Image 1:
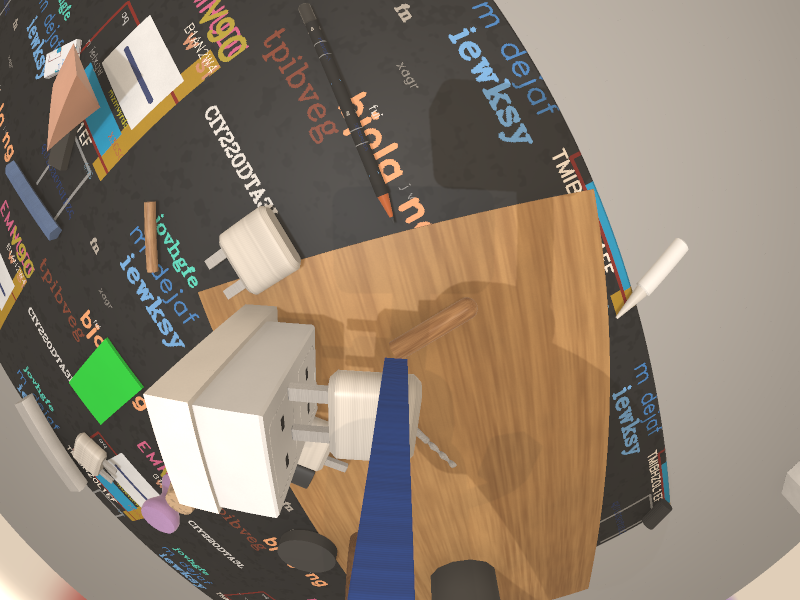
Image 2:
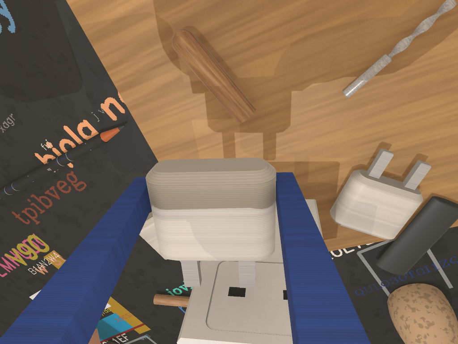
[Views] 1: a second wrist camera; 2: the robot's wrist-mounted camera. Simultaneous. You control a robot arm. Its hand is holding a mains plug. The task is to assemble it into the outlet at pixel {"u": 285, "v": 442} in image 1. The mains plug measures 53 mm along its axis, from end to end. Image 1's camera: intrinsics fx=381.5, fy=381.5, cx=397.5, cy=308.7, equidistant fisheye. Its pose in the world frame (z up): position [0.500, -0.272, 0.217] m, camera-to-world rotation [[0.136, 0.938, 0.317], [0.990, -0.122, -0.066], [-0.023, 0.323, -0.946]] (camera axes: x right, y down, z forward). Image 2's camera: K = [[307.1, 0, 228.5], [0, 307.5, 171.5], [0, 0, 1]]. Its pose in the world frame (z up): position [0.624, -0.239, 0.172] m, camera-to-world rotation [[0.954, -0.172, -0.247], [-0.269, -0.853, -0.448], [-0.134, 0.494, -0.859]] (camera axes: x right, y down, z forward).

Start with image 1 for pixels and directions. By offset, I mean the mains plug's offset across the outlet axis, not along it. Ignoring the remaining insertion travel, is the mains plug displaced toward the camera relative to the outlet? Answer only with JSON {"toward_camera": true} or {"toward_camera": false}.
{"toward_camera": true}

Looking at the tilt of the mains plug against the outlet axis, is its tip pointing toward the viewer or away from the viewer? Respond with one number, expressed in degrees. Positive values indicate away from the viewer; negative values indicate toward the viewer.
-3

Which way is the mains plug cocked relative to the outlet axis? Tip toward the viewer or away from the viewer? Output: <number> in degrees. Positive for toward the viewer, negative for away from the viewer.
3

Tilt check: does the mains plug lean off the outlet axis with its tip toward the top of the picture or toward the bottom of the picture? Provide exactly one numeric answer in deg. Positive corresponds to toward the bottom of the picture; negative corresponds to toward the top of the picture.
1

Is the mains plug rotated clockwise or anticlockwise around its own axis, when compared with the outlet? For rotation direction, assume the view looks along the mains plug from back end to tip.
anticlockwise

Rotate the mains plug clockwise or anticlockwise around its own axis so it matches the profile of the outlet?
clockwise
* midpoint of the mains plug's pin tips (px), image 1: (290, 412)
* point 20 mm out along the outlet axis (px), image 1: (328, 448)
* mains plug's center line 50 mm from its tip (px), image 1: (408, 420)
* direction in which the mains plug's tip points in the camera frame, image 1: [-1.00, -0.06, -0.06]
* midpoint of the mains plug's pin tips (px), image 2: (220, 284)
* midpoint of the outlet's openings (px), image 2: (264, 293)
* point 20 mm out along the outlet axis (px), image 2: (263, 256)
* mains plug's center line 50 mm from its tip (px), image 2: (210, 173)
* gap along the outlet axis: 4 mm
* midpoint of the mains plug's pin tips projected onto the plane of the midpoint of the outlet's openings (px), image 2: (221, 291)
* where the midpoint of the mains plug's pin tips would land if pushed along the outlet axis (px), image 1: (281, 411)
